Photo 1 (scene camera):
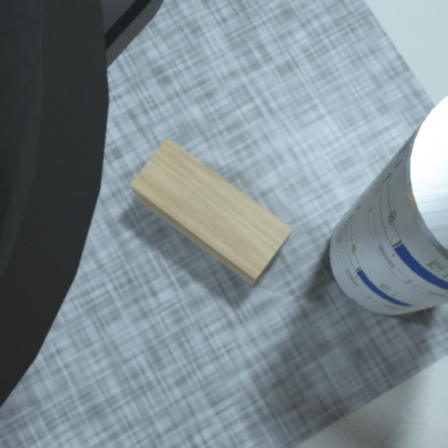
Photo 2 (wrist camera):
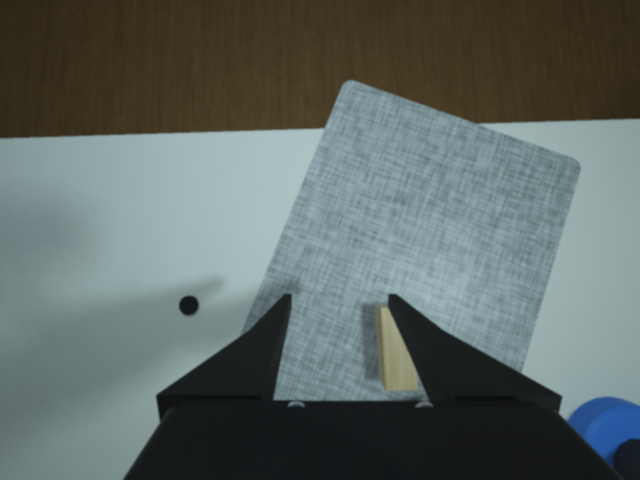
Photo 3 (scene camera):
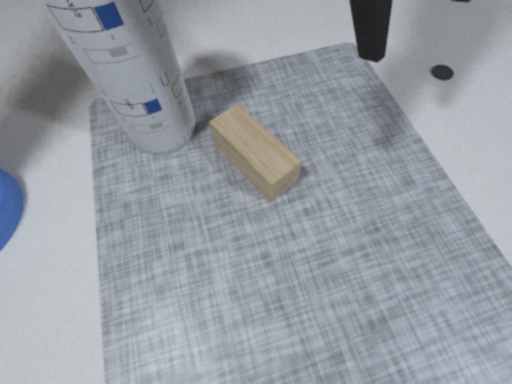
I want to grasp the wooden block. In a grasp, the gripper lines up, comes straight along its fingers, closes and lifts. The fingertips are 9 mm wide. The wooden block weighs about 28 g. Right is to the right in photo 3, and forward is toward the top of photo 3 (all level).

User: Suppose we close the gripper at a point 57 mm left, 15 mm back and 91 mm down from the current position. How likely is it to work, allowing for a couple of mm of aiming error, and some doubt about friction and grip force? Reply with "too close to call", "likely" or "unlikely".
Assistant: likely
